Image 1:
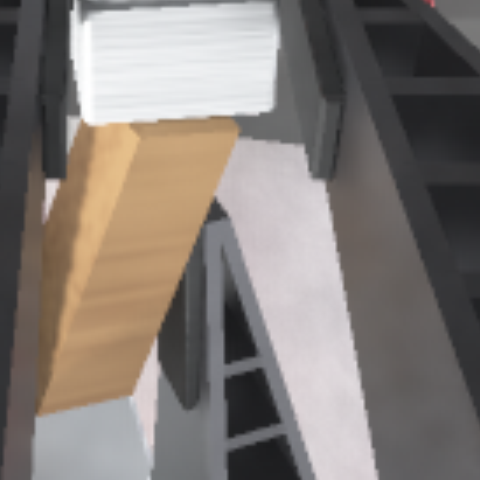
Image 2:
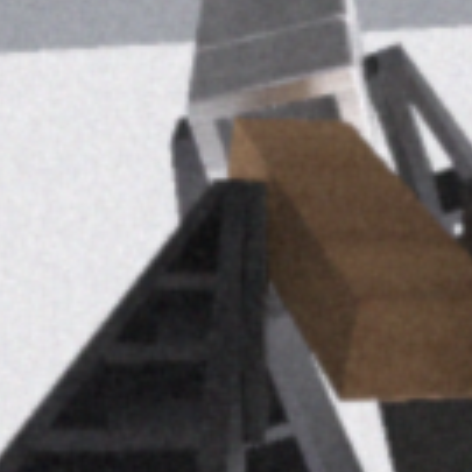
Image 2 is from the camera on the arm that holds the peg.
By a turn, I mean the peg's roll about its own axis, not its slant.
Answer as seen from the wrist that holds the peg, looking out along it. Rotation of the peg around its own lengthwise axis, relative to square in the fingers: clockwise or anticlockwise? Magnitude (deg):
Clockwise, 10 deg

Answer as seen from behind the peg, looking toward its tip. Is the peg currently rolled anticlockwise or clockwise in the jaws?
Clockwise

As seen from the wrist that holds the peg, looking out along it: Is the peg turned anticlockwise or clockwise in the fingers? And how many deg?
Clockwise, 10 deg

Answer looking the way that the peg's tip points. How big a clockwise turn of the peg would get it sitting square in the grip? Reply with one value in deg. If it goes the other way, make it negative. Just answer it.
-10
